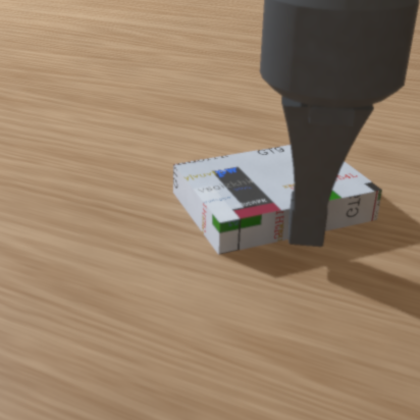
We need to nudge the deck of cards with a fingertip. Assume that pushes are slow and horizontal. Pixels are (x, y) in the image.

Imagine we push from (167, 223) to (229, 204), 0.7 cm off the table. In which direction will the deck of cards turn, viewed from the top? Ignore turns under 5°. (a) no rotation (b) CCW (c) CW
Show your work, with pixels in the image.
In the image, it goes mostly right.
The center of mass is at (272, 191).
The push's line passes through the center of mass.
Pushing right, through the center of mass, slides it with almost no turn.
Answer: a
